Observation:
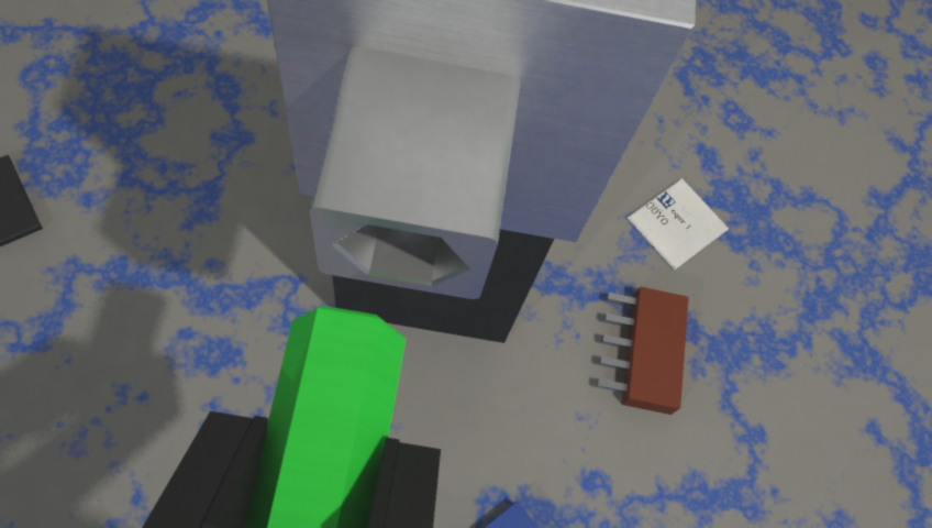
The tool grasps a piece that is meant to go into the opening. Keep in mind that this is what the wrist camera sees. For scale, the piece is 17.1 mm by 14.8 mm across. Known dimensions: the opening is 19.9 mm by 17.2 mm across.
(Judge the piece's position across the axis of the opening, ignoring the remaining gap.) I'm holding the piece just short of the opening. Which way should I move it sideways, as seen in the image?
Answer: Right.

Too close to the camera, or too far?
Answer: Too far.

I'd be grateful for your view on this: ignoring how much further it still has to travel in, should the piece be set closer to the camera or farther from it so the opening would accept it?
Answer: closer
